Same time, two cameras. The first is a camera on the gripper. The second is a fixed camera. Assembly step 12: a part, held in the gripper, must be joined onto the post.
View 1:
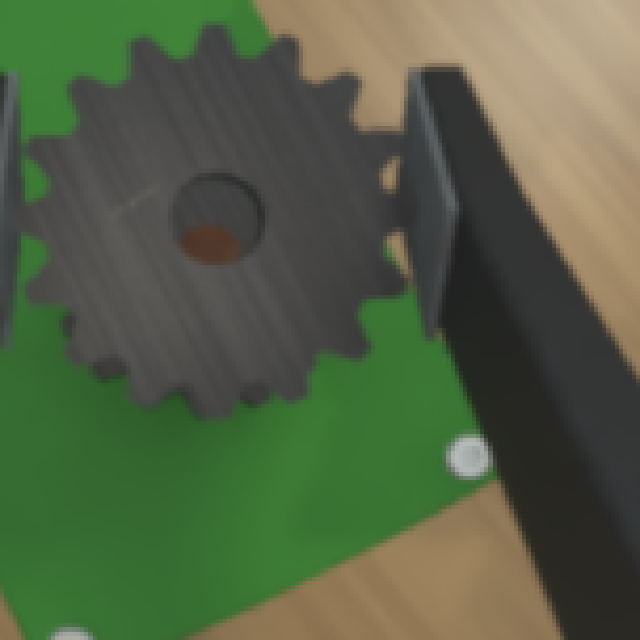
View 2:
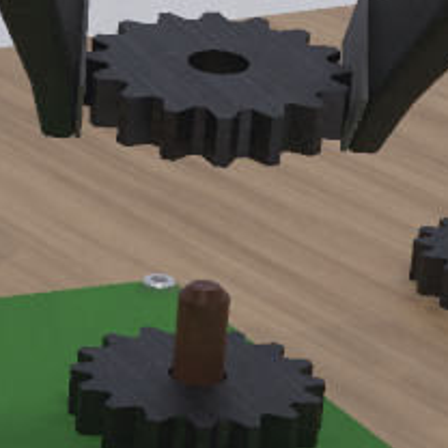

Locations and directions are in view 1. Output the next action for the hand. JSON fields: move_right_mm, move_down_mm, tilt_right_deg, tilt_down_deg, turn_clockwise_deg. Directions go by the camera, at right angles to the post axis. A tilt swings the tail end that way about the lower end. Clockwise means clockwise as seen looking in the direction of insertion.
{"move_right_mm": 1.0, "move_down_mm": -1.1, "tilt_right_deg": 0, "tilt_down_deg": -8, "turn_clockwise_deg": 0}
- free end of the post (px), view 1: (208, 254)
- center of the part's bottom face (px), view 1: (213, 222)
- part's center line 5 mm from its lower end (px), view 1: (215, 220)
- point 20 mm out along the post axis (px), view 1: (216, 228)
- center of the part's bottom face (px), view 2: (214, 109)
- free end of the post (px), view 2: (205, 285)
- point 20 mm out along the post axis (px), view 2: (214, 170)
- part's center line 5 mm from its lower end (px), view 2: (216, 80)
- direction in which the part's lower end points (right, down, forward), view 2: [-0.04, 0.89, 0.45]
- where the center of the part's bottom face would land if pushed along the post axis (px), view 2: (199, 287)
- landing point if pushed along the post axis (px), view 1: (200, 262)
